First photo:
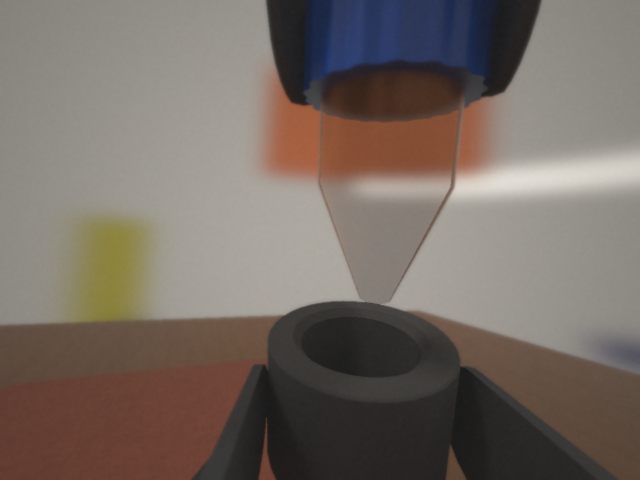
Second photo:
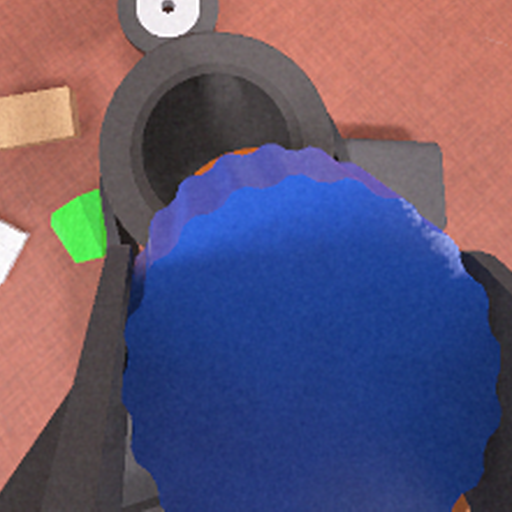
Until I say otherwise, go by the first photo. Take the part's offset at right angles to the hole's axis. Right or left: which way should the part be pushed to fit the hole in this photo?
It should be pushed to the left.

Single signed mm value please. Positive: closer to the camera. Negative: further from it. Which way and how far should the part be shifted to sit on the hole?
-6.2
